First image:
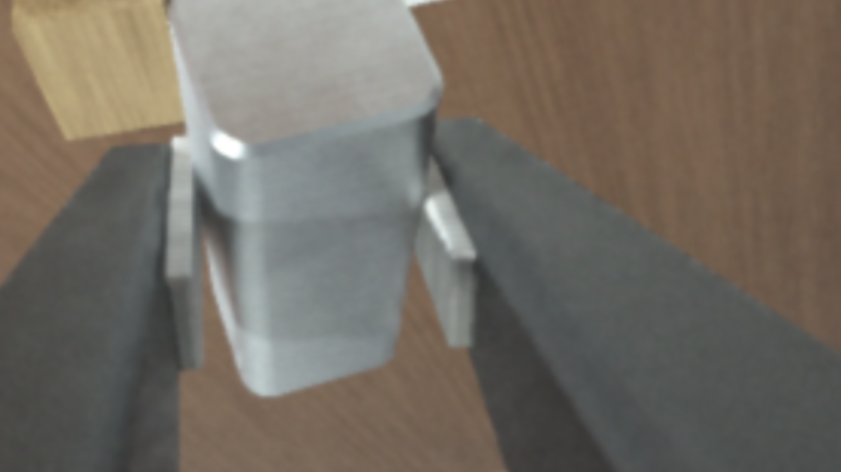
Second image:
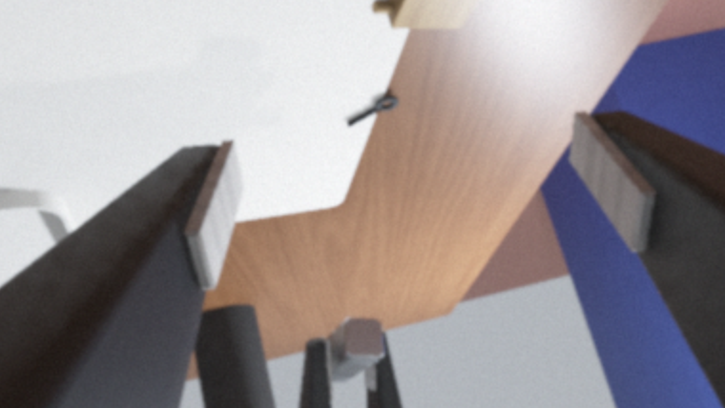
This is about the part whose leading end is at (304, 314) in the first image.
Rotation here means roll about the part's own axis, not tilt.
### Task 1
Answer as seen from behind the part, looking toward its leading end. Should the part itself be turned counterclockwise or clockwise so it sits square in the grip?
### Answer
Clockwise

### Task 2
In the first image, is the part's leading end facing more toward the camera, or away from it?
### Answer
Away
